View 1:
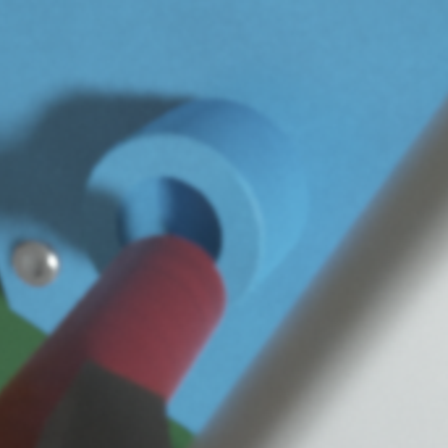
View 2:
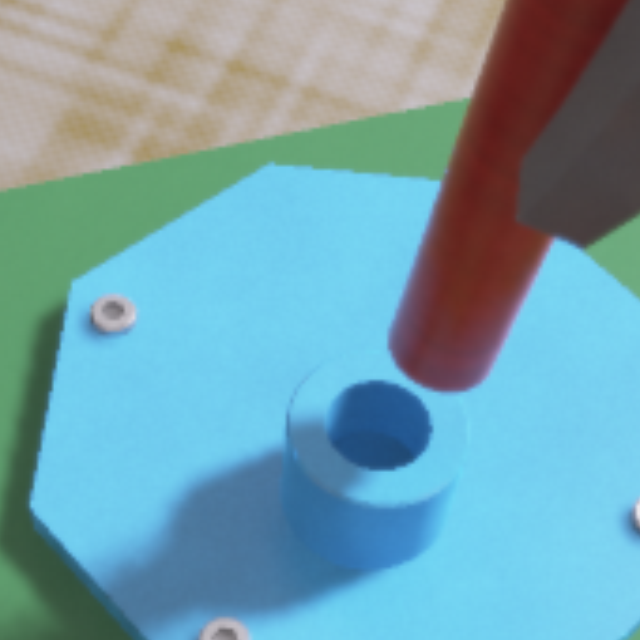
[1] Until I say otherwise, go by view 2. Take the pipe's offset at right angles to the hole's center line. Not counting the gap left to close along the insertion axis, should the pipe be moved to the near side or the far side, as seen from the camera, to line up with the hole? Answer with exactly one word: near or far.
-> near
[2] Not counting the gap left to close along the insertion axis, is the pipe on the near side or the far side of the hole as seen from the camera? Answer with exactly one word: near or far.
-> far
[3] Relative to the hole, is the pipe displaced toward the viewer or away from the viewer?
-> Away from the viewer
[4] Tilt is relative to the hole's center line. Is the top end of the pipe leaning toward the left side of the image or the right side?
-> Right side
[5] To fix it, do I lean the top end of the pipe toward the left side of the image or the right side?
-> Left side
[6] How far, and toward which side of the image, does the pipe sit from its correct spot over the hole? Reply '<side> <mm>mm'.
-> right 5.0mm
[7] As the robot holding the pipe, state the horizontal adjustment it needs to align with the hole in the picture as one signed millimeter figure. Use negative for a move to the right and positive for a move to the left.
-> +5.0 mm
